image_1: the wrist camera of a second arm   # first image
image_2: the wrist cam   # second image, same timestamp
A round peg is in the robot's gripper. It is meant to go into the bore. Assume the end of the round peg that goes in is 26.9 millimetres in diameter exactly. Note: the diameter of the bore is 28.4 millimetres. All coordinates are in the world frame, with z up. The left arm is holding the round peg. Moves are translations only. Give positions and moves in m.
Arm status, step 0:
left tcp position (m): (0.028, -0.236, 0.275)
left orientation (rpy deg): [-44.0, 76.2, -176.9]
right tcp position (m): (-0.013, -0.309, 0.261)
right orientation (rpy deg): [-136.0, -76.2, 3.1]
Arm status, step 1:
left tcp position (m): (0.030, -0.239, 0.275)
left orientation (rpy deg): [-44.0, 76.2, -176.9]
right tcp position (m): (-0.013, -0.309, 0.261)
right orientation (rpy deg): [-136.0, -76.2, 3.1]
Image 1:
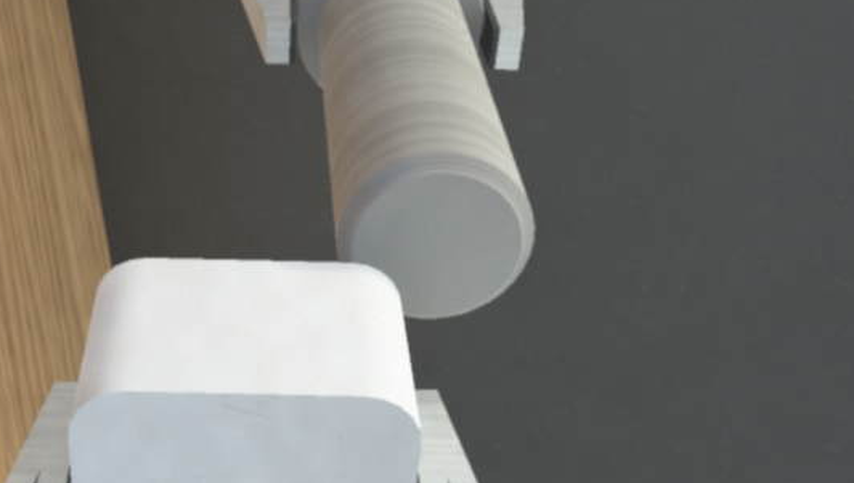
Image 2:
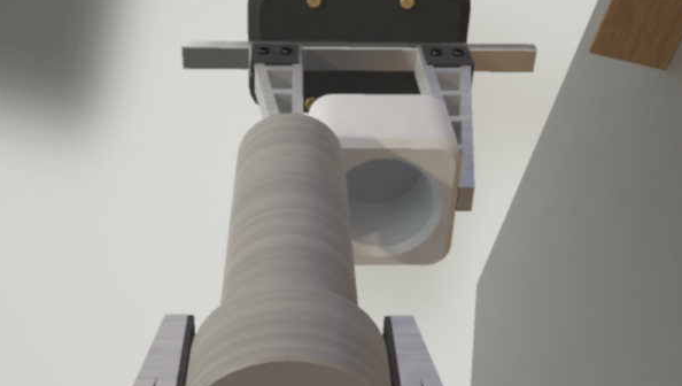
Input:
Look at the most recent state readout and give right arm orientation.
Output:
[-136.0, -76.2, 3.1]
